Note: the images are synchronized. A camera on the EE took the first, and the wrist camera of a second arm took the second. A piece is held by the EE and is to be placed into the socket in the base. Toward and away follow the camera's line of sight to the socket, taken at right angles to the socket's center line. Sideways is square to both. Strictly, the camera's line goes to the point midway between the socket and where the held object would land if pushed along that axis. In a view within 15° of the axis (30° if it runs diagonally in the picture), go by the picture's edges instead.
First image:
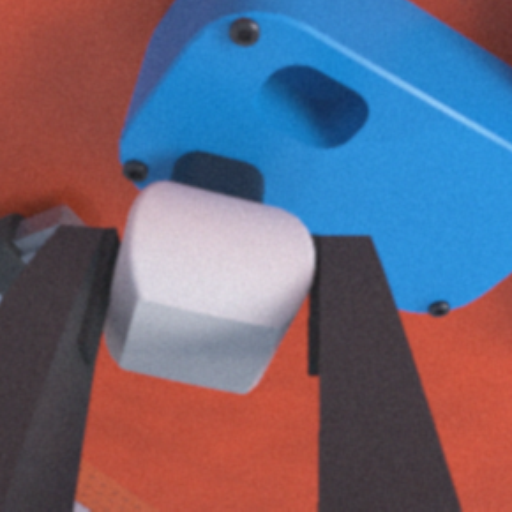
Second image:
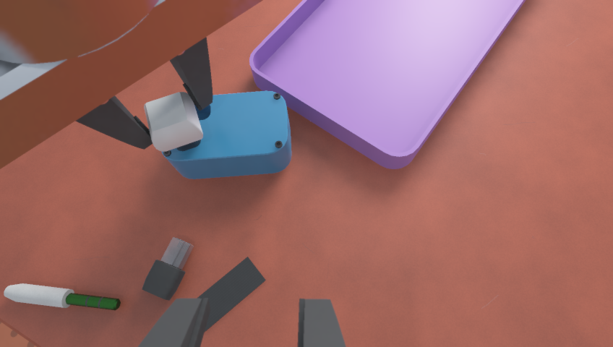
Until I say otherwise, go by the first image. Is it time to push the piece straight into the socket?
No. Roll the piece 17 deg clockwise, as seen from its tail end. Move the piece 13.9 mm to the right and 16.1 mm toward the viewer. Then slide it straight in.

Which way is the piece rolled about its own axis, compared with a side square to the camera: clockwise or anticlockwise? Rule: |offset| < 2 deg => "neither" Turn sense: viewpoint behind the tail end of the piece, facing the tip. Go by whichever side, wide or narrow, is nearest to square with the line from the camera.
clockwise

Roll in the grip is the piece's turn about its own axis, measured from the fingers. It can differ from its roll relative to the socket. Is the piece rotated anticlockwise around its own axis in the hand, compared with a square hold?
no
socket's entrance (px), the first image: [311, 108]
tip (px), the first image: [217, 178]
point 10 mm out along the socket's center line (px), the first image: [311, 153]
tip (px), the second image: [188, 141]
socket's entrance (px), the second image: [196, 111]
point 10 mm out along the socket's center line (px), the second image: [191, 102]
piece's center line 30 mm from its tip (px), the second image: [169, 115]
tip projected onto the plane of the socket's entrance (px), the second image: [188, 141]
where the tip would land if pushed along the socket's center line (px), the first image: [217, 177]
